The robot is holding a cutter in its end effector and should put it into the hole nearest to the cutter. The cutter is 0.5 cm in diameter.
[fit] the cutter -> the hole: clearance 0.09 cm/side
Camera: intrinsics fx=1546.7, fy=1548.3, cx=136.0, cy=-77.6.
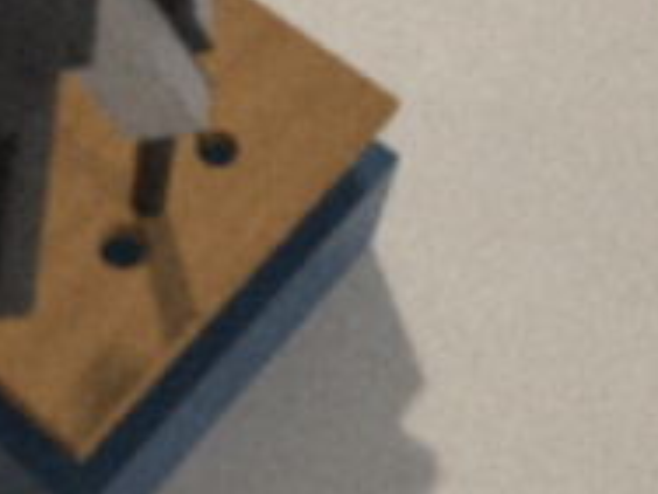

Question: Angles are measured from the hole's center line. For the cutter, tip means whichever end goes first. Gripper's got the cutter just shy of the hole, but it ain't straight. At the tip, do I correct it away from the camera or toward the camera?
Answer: Toward

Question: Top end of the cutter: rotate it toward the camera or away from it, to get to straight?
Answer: Away

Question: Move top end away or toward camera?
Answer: away

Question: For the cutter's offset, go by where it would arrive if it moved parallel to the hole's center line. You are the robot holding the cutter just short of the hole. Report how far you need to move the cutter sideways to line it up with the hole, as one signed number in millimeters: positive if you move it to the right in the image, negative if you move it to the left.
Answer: -3.0 mm

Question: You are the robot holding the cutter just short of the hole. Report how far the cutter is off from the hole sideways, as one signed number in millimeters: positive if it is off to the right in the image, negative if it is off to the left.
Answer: +3.0 mm

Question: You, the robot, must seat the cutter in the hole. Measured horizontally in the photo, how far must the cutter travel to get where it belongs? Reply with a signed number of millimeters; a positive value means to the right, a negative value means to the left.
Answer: -3.0 mm

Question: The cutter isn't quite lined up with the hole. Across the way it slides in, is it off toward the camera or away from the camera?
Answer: away

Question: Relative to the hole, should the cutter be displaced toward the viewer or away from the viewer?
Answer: Toward the viewer
